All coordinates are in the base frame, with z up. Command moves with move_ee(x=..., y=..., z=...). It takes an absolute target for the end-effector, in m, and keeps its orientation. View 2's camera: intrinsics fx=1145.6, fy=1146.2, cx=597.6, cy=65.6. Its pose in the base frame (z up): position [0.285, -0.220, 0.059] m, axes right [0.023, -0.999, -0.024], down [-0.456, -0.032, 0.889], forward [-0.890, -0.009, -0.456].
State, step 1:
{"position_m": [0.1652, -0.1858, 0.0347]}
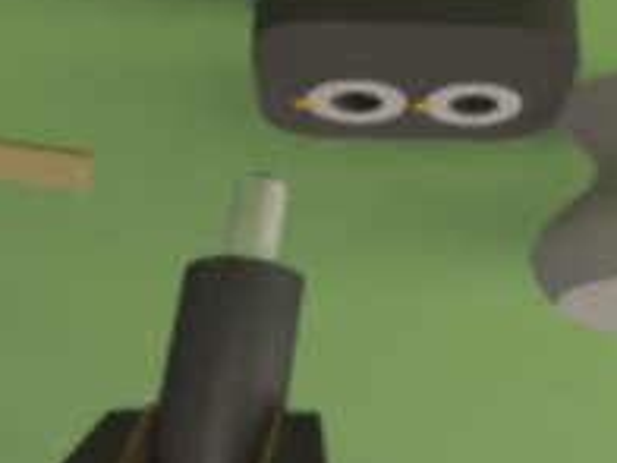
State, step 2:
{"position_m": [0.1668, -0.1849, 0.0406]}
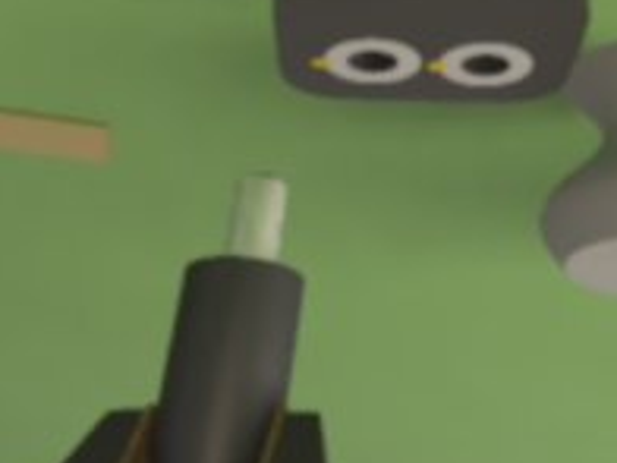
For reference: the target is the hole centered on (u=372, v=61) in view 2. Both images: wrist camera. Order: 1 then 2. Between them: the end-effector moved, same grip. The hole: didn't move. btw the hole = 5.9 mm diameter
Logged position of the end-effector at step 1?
[0.1652, -0.1858, 0.0347]
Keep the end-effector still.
move_ee(x=0.1668, y=-0.1849, z=0.0406)
